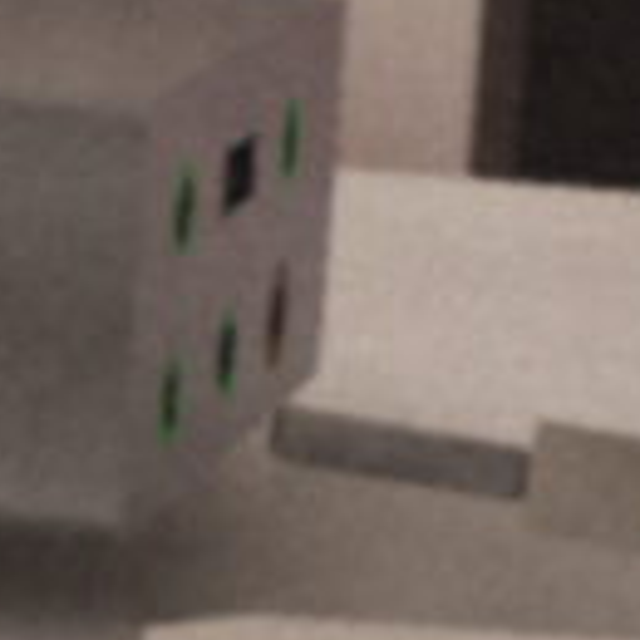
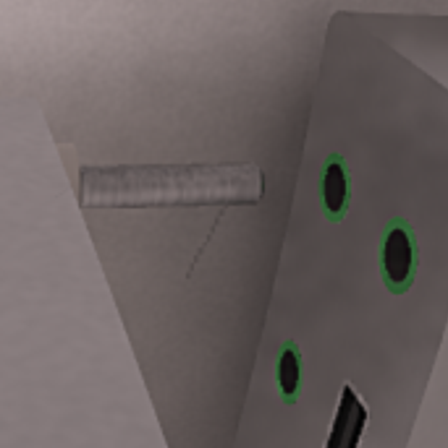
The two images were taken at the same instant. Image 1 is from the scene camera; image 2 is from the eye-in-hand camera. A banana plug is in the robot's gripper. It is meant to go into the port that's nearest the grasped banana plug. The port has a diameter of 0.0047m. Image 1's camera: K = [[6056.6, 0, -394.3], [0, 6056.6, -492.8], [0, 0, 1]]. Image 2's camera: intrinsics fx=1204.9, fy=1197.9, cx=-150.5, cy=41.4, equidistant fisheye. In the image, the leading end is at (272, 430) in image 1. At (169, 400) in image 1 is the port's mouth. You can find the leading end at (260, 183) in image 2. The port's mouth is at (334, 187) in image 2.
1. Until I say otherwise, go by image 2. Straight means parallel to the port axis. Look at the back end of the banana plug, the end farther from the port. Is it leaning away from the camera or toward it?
Away
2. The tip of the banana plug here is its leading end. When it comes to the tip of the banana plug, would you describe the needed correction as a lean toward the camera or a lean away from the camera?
Away
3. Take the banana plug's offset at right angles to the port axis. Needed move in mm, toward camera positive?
1 mm
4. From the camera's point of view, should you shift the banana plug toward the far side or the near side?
The near side
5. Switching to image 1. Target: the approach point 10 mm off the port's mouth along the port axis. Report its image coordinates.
(310, 418)
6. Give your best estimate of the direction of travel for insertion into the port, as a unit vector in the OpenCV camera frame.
[-0.96, -0.08, 0.28]
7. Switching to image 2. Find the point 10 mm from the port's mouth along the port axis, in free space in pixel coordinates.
(239, 188)
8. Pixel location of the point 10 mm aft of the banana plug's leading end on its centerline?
(157, 185)
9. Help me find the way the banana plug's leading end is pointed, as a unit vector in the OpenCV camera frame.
[1.00, 0.00, 0.00]
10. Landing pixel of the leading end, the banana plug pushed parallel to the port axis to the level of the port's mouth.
(329, 182)
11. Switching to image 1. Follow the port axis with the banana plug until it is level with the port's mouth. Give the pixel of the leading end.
(168, 417)
